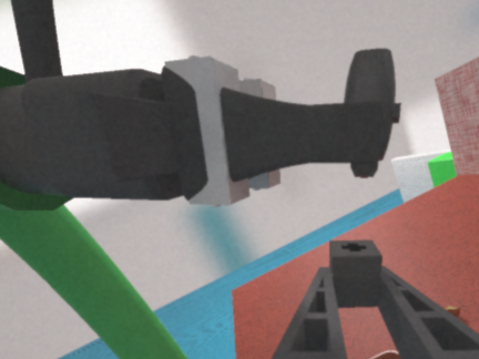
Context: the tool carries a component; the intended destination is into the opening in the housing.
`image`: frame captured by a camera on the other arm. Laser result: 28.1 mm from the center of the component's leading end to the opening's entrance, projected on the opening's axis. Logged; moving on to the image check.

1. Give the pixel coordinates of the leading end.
(363, 176)

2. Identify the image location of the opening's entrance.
(354, 247)

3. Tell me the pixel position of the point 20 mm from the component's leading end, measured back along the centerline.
(367, 120)

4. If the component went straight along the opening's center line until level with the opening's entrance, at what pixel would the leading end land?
(360, 247)

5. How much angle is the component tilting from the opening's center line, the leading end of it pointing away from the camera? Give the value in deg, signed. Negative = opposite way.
-15

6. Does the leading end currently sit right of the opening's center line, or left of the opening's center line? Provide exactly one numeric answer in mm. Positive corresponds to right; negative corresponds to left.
2.5

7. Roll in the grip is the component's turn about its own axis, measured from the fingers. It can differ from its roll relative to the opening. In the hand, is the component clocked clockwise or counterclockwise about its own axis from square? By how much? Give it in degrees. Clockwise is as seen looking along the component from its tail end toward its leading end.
0 degrees

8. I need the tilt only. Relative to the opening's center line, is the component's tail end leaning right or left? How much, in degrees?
1 degree right

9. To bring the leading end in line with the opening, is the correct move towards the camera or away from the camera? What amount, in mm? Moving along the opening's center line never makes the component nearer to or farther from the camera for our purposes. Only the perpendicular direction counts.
0.4 mm away

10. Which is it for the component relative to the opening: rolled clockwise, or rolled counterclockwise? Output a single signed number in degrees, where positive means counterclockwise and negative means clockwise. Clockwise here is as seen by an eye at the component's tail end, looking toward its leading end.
-14
